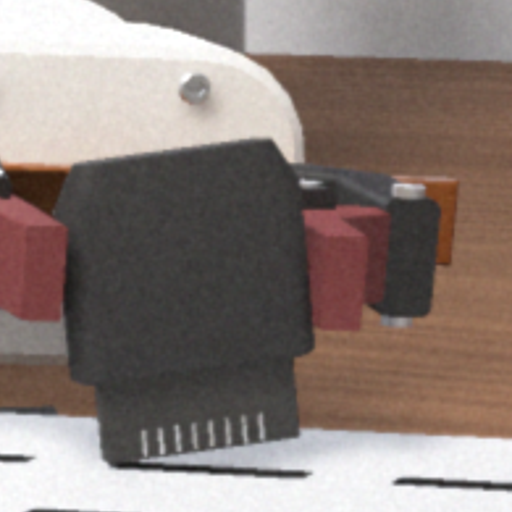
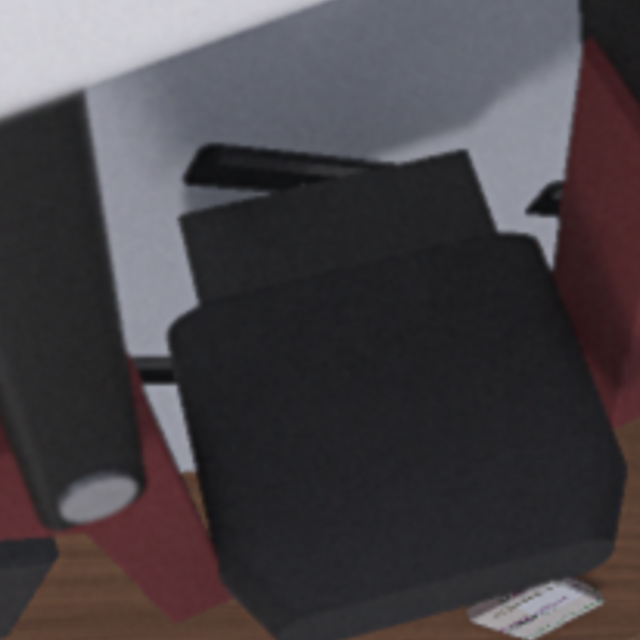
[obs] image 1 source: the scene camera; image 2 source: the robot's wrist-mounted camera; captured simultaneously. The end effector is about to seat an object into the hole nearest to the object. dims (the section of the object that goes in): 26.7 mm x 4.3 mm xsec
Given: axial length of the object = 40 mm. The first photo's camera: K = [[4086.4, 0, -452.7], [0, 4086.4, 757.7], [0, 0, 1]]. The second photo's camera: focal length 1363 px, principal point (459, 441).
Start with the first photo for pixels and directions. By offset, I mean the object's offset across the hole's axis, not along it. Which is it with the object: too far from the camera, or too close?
Too far from the camera, 1 mm.
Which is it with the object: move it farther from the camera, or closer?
Move it closer to the camera, 1 mm.
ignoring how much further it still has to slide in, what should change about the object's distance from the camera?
make it closer
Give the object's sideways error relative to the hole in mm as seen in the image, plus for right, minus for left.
-1 mm
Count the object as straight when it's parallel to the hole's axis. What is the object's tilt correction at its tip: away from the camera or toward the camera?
The tip needs 2° away from the camera.
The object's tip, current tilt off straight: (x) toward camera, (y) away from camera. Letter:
x
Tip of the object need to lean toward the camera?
No
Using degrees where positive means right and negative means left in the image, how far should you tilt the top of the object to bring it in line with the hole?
5°
